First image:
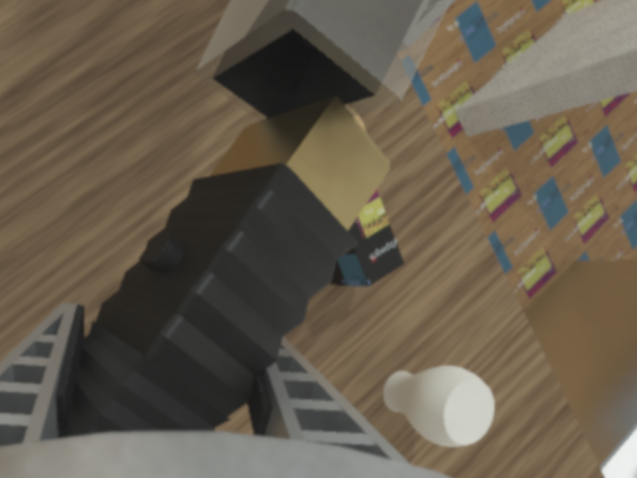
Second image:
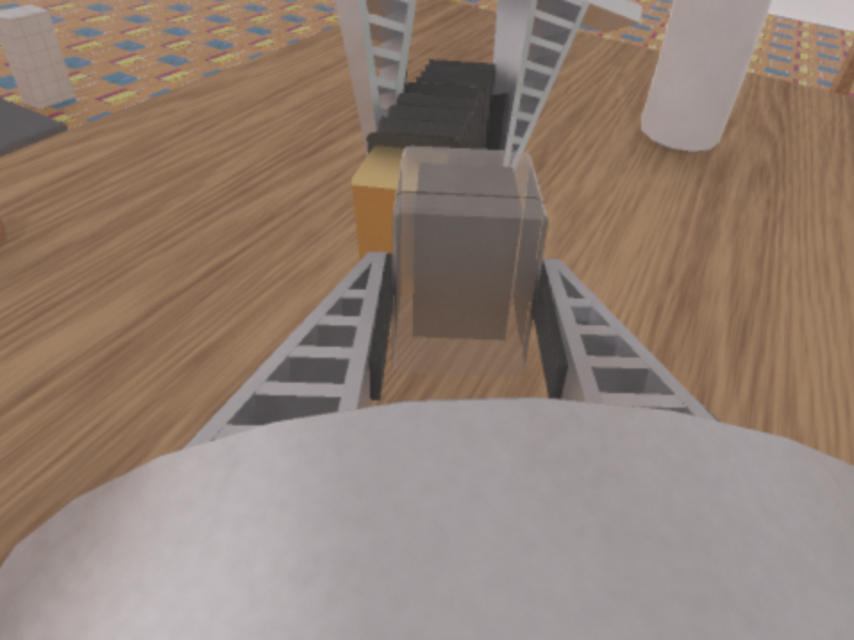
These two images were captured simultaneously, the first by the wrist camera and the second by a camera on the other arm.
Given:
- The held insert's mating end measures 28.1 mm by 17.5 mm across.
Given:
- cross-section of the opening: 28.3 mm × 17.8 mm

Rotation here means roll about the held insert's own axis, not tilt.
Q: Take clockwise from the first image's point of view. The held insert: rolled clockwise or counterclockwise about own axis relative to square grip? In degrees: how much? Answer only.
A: clockwise, 24.2°
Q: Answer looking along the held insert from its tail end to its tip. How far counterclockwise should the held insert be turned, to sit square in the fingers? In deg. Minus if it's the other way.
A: 24.2
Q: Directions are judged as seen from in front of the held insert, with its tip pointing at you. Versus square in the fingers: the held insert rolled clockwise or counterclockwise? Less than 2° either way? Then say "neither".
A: counterclockwise
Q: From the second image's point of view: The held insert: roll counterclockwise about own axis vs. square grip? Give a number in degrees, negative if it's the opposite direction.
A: 24.2
